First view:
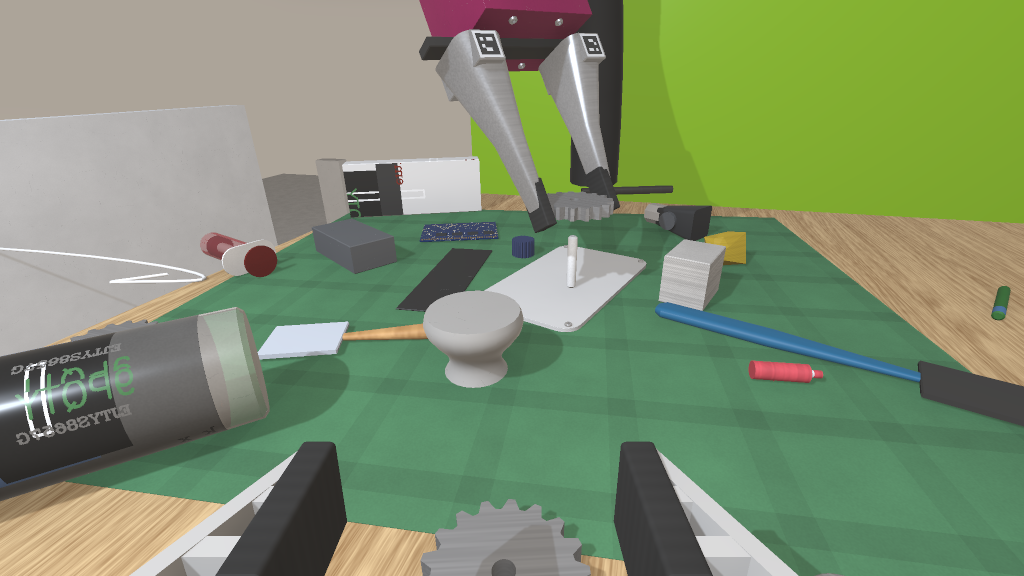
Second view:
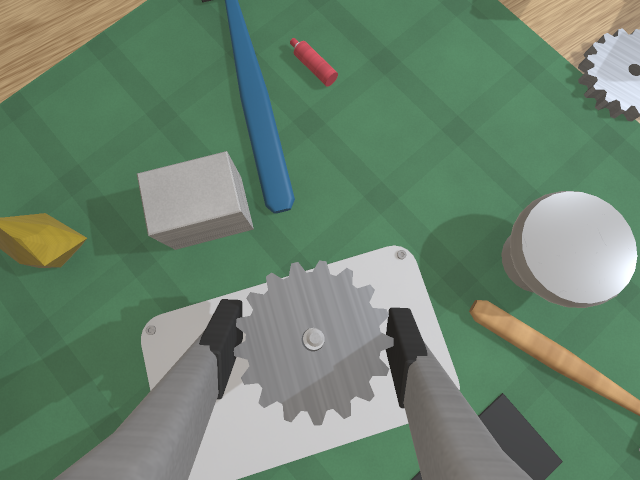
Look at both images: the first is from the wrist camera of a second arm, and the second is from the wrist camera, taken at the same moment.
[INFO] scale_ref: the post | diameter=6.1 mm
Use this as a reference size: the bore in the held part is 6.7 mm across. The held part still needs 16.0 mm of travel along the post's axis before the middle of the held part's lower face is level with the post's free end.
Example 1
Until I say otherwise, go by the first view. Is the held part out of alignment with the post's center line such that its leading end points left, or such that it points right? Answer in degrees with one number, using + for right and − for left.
-1

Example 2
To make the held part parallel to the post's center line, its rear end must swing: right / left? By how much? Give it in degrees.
Left, 1 degree

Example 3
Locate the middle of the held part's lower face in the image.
(574, 211)

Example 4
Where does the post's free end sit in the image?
(572, 236)

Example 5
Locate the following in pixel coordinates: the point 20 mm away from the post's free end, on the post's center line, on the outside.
(574, 204)

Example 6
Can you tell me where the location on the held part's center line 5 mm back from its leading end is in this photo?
(574, 203)

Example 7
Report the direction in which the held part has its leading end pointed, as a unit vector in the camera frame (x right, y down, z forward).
[0.00, 0.91, 0.40]

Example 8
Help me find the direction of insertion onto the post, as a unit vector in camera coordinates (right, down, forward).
[0.02, 0.91, 0.41]

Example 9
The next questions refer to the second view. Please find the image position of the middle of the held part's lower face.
(313, 338)

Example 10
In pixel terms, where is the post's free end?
(314, 337)

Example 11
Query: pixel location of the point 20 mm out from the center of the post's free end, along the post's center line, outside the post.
(313, 340)

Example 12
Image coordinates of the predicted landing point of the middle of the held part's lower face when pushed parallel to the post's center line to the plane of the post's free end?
(314, 337)

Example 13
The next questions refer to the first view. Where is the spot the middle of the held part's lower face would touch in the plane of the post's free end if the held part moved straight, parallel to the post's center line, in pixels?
(573, 236)
